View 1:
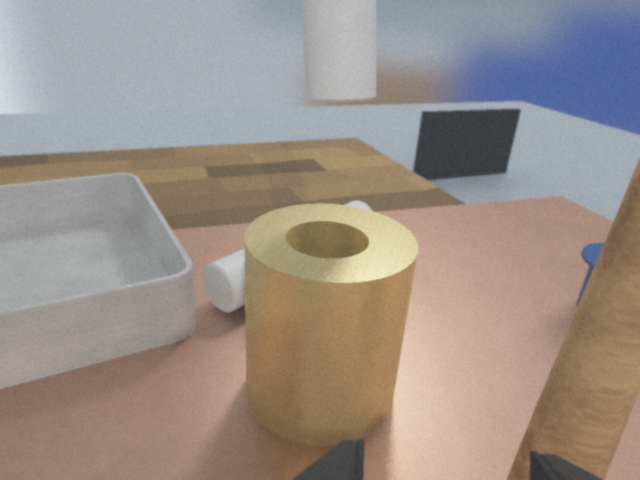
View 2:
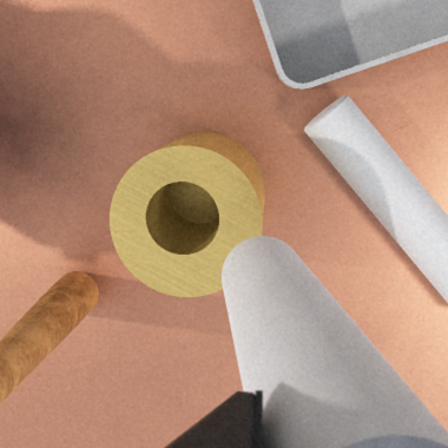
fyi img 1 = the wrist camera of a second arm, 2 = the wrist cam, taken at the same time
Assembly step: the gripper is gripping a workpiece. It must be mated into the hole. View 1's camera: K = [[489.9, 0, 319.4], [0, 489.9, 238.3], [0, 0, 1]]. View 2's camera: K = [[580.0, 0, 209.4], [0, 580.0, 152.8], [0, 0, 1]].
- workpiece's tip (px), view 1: (340, 99)
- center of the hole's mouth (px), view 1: (327, 238)
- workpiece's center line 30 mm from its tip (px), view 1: (339, 16)
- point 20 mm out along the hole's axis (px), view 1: (331, 187)
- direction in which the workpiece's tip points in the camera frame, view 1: [0.03, 0.94, 0.33]
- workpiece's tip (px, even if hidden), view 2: (262, 275)
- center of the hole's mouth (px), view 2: (182, 218)
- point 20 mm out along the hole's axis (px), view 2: (174, 229)
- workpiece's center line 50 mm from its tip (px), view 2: (286, 326)
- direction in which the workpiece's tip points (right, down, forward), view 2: [-0.03, -0.04, 1.00]
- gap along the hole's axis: 44 mm
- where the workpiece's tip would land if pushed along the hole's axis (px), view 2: (264, 241)
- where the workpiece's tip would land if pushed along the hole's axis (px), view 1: (333, 202)
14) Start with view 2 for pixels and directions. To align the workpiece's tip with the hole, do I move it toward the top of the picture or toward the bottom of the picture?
up
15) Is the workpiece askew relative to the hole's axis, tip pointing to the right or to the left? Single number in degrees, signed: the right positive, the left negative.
-8
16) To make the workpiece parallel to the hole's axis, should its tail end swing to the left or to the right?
left
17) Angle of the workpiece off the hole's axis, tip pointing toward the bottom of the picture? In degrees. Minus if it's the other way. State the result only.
+4
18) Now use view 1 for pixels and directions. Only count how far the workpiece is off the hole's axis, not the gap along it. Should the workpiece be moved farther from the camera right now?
No
